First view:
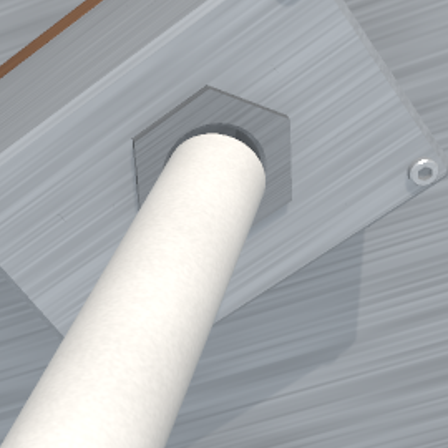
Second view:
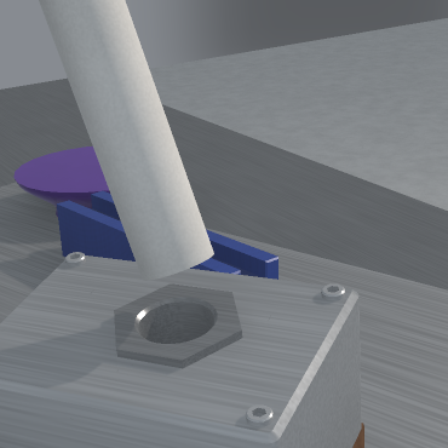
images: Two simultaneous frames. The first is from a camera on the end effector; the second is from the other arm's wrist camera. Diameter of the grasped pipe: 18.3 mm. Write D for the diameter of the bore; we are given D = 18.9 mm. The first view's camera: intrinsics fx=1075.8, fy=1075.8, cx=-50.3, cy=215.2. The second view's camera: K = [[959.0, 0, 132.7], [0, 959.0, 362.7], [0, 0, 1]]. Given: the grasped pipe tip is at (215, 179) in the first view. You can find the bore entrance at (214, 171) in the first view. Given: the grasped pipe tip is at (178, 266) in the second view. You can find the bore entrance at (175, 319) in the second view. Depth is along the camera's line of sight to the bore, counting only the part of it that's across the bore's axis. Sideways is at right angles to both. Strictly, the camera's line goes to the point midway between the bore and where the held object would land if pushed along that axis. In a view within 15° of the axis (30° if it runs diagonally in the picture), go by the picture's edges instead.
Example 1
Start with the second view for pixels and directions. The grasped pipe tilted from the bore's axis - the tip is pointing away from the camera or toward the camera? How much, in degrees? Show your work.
If it were straight, the grasped pipe would be seen about 60° from end-on
It's seen about 81° from end-on
Its rear end leans 81 - 60 = 21° away from the camera, so its tip points toward the camera
Final answer: toward, 21°
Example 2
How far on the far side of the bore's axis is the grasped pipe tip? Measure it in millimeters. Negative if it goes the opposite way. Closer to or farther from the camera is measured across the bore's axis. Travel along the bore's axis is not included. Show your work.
The second view: tip at (178, 266), bore at (175, 319)
The first view: tip at (215, 179), bore at (214, 171)
Let g be the gap along the axis, d the offset away from the second view's camera, and s the offset to the right in the second view
s ≈ 2.5 mm
In the second view it looks 12.7 mm out along the axis: 0.84 g + 0.54 d = 12.7
In the first view it looks 1.3 mm out along the axis: 0.45 g - 0.71 d - 0.54 s = 1.3
Solving: g = 12.4 mm, d = 4.2 mm
Final answer: 4.2
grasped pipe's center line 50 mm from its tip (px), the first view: (146, 319)
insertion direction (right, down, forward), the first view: [0.00, -0.43, 0.90]
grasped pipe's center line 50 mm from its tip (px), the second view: (104, 62)
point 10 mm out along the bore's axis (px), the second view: (170, 285)
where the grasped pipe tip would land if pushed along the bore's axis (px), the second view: (184, 309)
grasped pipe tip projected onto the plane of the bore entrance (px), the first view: (201, 153)
